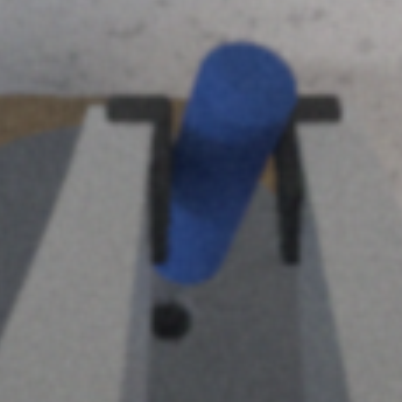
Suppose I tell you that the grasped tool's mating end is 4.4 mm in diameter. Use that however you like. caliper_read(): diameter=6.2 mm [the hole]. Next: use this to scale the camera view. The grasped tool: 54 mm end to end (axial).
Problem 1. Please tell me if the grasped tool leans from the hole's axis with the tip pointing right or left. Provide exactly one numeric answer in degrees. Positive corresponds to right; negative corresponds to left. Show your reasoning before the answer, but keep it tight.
Tip at (164, 302)
50 mm back along its center line: (242, 96)
If it were straight, that would be at (151, 66)
The difference has a component of 89.1 px right
At about 10.03 px/mm, that's 89.1 / 10.03 = 8.9 mm
Its tail end leans asin(8.9 / 50) = 10° that way, so its tip points left
Answer: -10
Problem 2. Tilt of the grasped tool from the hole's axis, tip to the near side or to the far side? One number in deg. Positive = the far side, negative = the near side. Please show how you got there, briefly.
Tip at (164, 302)
50 mm back along its center line: (242, 96)
If it were straight, that would be at (151, 66)
The difference has a component of 28.8 px to the near side
At about 7.9 px/mm, that's 28.8 / 7.9 = 3.6 mm
Its tail end leans asin(3.6 / 50) = 4° that way, so its tip points to the far side
Answer: 4
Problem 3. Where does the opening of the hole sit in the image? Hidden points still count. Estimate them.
(170, 317)
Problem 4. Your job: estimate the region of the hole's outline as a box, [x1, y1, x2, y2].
[147, 297, 192, 338]
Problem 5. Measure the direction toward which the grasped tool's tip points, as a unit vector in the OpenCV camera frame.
[-0.18, 0.58, 0.79]
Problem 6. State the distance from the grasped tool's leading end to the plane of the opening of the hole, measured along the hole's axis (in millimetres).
4.4 mm
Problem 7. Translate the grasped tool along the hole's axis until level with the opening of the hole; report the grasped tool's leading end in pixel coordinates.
(164, 317)
